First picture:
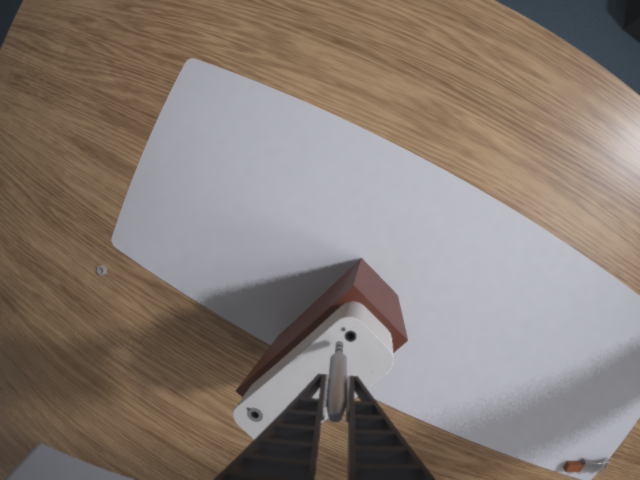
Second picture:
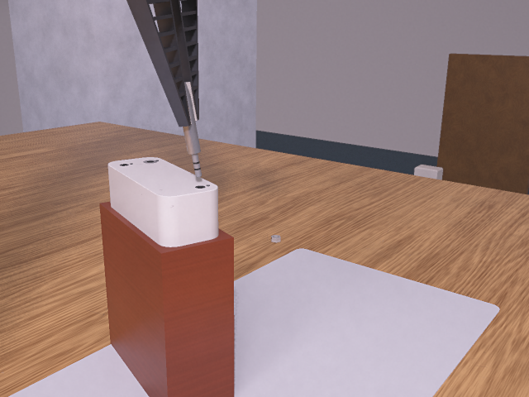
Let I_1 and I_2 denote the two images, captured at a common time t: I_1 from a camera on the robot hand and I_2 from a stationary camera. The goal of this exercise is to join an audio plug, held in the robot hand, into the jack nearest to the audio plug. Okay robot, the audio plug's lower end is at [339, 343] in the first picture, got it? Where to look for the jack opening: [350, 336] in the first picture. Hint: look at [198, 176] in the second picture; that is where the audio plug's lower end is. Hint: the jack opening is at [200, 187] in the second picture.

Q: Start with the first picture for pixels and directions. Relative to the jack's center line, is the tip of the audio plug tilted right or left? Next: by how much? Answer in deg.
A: Left, 6 deg
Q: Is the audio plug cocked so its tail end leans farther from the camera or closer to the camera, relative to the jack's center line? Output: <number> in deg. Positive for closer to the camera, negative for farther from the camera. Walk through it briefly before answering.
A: Tip at [339, 343]
50 mm back along its center line: [335, 414]
If it were straight, that would be at [324, 397]
The difference has a component of 14.9 px farther from the camera
At about 2.47 px/mm, that's 14.9 / 2.47 = 6.0 mm
Its tail end leans asin(6.0 / 50) = 7° that way, so its tip points closer to the camera
Answer: -7
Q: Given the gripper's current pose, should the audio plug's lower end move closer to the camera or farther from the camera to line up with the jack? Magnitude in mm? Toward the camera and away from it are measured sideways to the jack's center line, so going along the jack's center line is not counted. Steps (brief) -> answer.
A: The first picture: tip at [339, 343], jack at [350, 336]
The second picture: tip at [198, 176], jack at [200, 187]
Let g be the gap along the axis, d the offset away from the first picture's camera, and s the offset to the right in the first picture
s ≈ -4.2 mm
In the first picture it looks 4.3 mm out along the axis: 0.35 g + 0.94 d + 0.03 s = 4.3
In the second picture it looks 5.8 mm out along the axis: 0.96 g + 0.13 d - 0.24 s = 5.8
Solving: g = 4.6 mm, d = 3.0 mm
Answer: Closer, 3.0 mm
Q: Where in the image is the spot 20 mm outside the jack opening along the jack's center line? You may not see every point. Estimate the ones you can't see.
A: [347, 352]
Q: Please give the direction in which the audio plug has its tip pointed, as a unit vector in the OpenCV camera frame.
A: [0.07, -0.23, 0.97]
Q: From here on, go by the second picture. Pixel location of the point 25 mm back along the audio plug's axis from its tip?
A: [190, 132]
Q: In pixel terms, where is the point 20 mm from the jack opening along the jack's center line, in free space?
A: [199, 151]
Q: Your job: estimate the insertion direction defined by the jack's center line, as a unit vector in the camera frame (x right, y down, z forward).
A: [-0.01, 0.96, 0.29]
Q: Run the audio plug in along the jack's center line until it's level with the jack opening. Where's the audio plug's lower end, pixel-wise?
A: [199, 184]
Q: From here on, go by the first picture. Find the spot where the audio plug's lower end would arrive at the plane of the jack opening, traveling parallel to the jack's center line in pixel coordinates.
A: [340, 340]
